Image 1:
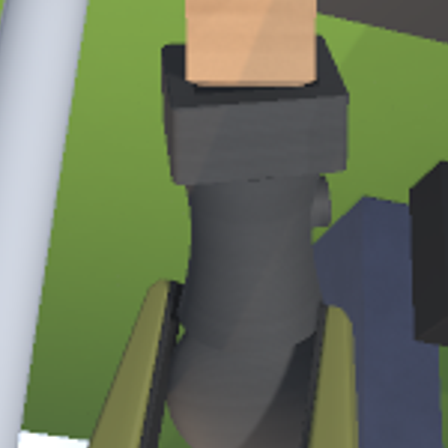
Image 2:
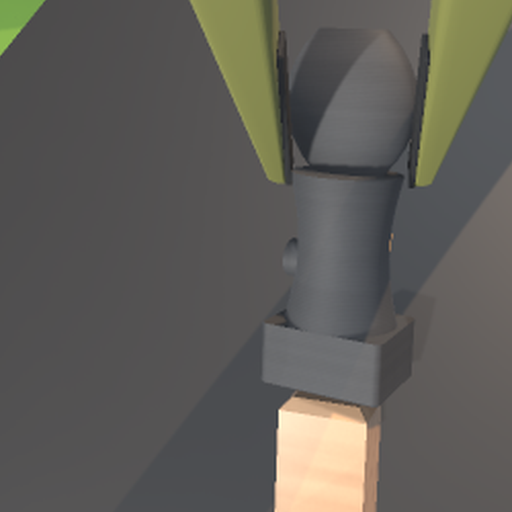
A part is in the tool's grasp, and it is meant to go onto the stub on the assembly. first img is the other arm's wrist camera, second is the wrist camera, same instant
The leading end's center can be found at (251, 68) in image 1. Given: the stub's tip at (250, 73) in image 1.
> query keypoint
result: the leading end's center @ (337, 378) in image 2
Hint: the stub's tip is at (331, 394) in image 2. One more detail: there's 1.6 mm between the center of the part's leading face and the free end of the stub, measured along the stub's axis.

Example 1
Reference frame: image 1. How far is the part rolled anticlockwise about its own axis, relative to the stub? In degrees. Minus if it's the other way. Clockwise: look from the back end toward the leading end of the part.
-8

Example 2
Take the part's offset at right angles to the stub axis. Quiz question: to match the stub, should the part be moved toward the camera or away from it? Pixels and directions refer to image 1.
Toward it

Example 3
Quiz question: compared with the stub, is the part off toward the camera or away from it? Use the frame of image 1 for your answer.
Away from it

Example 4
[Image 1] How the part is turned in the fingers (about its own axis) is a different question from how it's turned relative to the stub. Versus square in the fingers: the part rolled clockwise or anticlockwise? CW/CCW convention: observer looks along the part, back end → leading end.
clockwise

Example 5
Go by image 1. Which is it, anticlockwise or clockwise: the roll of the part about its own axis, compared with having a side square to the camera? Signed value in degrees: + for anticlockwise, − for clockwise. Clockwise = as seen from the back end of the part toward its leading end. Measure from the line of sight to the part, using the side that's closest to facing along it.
-8
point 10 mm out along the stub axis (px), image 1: (250, 139)
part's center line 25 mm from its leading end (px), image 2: (343, 247)
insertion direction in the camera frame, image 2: [-0.04, 0.99, 0.10]
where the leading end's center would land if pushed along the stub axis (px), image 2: (337, 386)
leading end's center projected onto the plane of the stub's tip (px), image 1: (251, 58)

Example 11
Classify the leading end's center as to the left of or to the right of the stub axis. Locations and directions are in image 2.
right
